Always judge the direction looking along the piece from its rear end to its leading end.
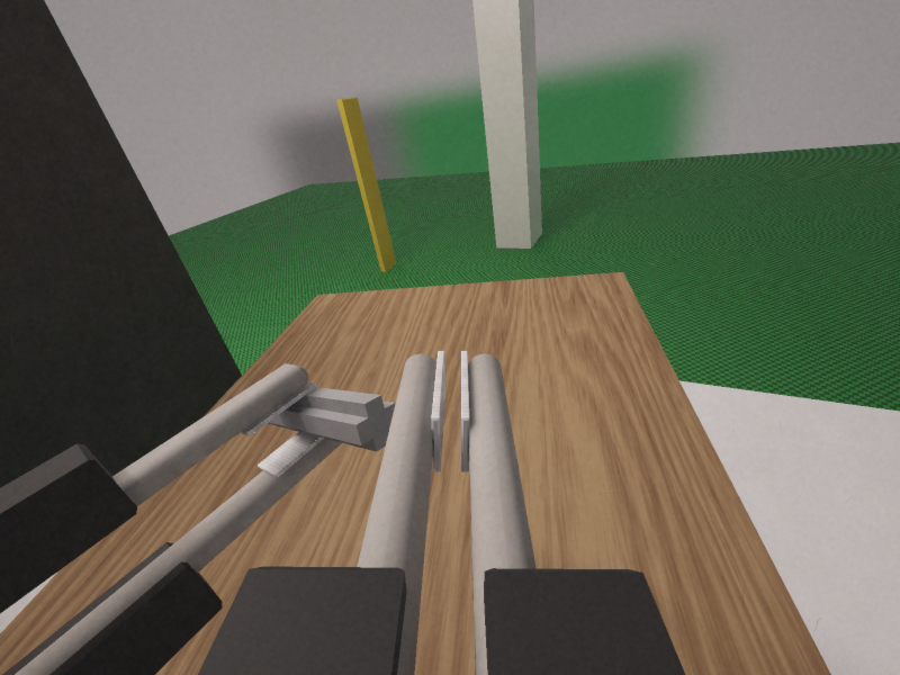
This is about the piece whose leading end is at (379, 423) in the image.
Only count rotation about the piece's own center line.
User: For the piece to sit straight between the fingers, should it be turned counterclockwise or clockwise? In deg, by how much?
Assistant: clockwise, 14°

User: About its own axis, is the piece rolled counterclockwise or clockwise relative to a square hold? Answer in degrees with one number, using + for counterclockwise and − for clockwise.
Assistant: 14

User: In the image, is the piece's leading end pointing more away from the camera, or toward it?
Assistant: toward
